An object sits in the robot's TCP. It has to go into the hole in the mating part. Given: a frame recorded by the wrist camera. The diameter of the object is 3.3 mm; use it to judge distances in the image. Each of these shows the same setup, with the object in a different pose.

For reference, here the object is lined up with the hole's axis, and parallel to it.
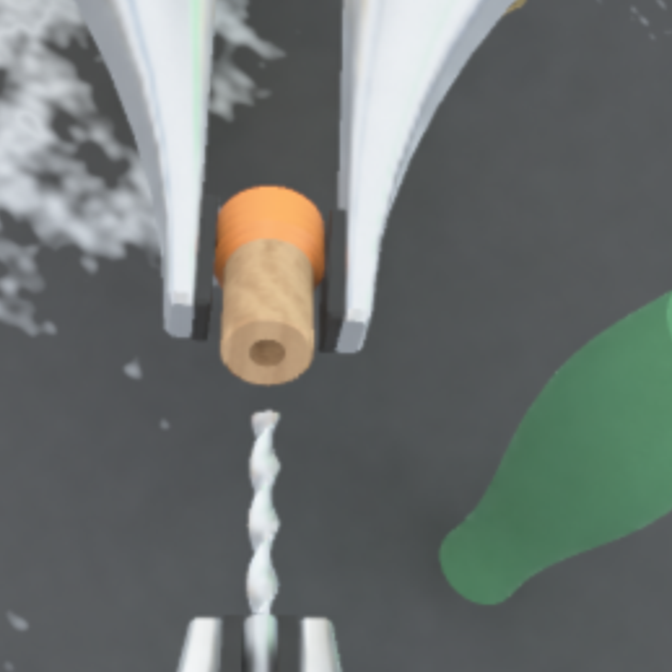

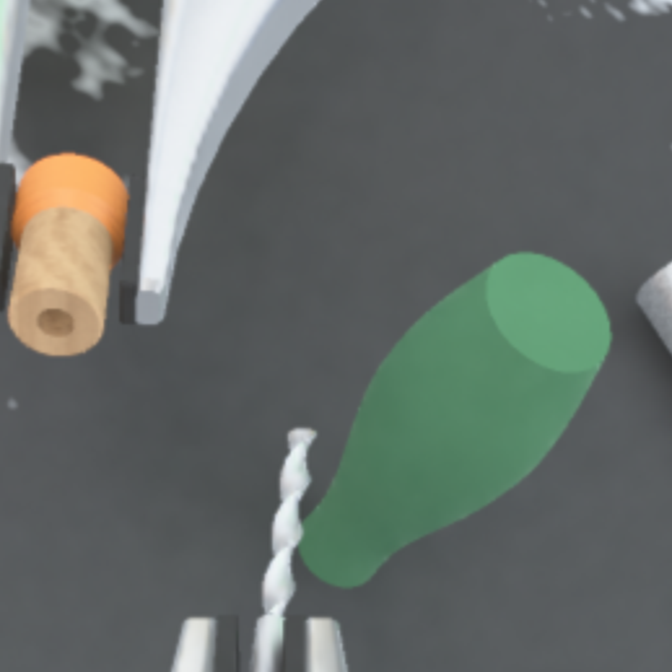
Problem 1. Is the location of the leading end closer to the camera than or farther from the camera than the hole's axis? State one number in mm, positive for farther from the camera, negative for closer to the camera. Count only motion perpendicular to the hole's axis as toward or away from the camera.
3.9
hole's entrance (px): [55, 322]
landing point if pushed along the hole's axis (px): [302, 369]
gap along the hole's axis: 10.8 mm

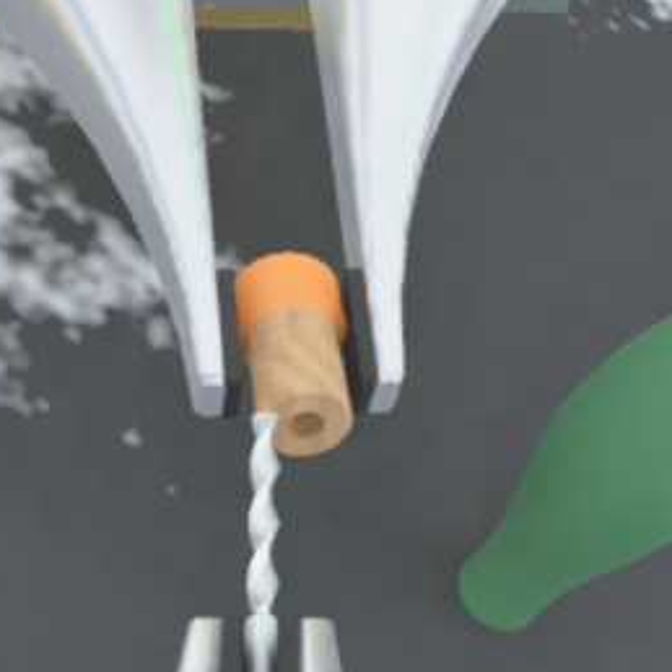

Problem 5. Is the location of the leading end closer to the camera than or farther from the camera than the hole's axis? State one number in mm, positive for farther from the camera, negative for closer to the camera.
-3.5
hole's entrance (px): [305, 425]
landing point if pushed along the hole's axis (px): [264, 410]
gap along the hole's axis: 1.0 mm

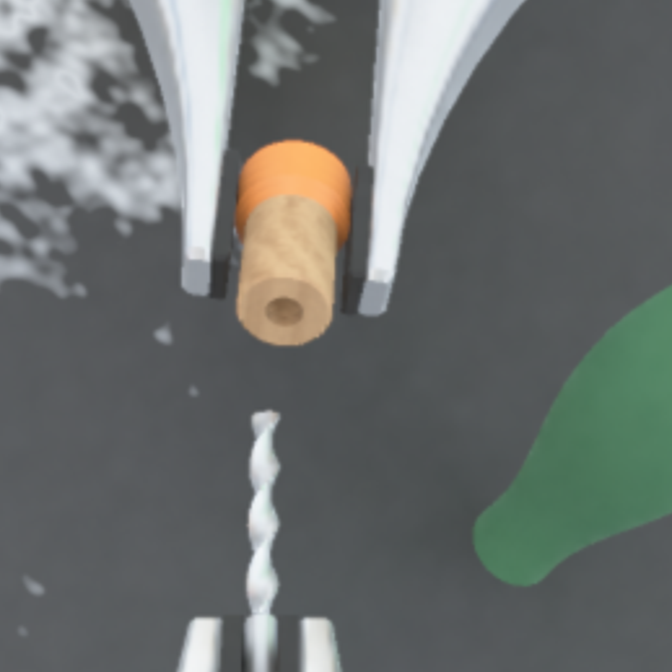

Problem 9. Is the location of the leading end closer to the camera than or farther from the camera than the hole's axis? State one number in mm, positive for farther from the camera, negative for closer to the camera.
6.7
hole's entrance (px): [284, 312]
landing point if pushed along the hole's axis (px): [271, 354]
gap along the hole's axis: 10.2 mm

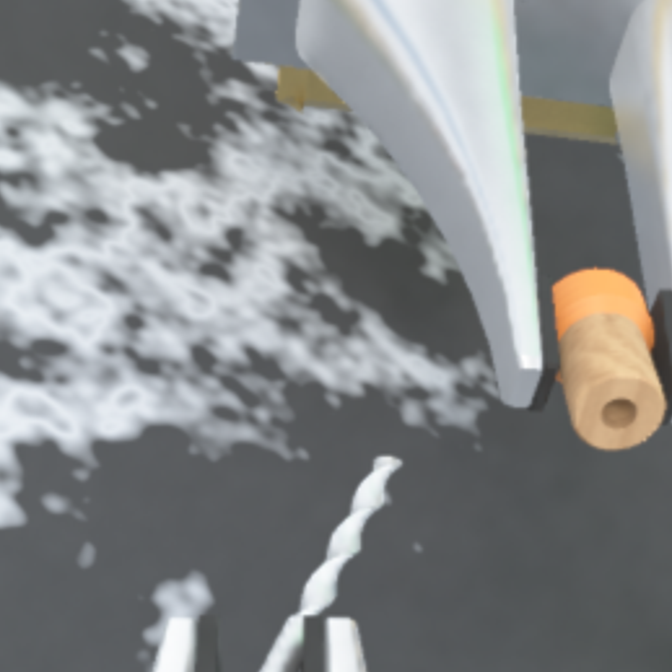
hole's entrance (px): [618, 413]
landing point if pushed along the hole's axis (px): [385, 423]
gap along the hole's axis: 7.8 mm

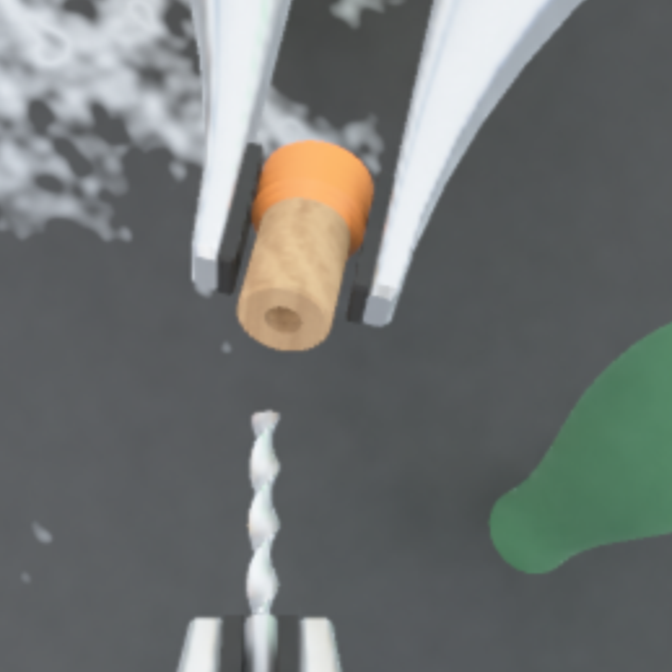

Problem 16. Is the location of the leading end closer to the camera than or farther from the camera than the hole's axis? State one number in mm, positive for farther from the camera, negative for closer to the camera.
4.1
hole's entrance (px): [283, 320]
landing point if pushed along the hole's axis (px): [284, 345]
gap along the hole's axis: 10.9 mm

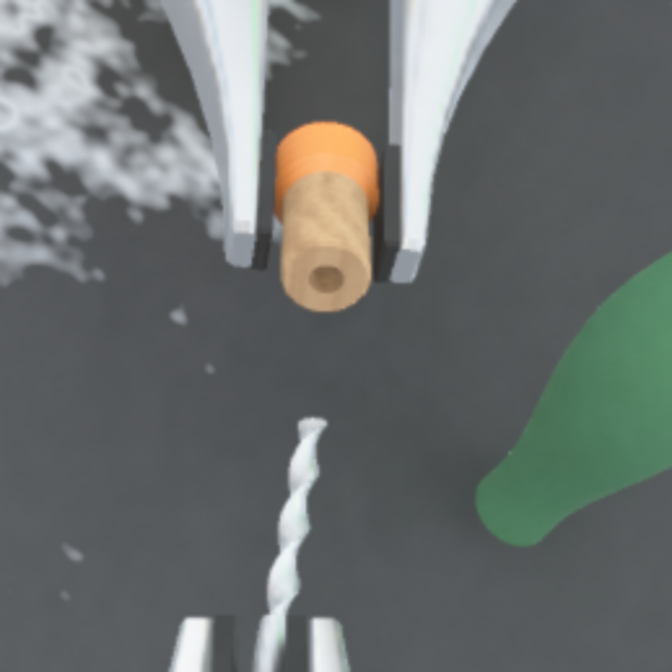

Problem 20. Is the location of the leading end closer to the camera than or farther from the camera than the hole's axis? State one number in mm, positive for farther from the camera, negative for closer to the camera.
1.2
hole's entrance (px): [326, 279]
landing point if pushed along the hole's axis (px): [311, 287]
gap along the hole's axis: 23.4 mm

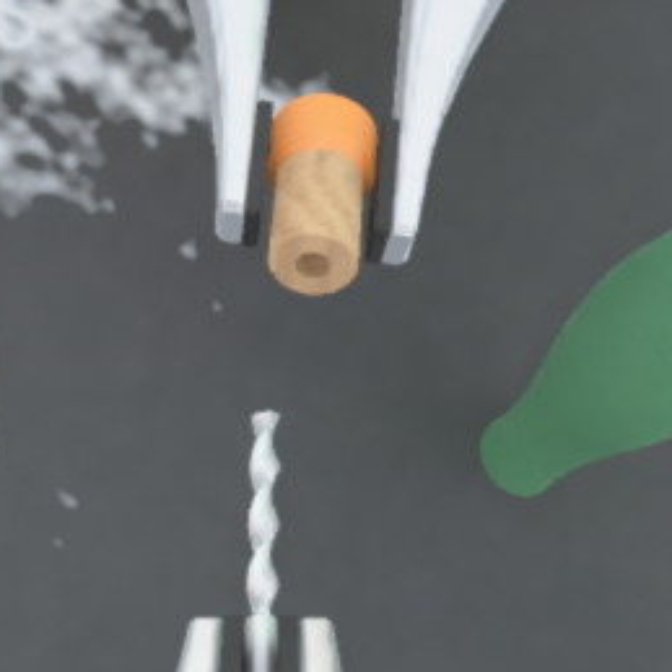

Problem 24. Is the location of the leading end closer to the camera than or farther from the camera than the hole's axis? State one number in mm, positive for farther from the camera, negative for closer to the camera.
0.4
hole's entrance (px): [313, 265]
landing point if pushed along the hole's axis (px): [280, 264]
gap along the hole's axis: 23.4 mm
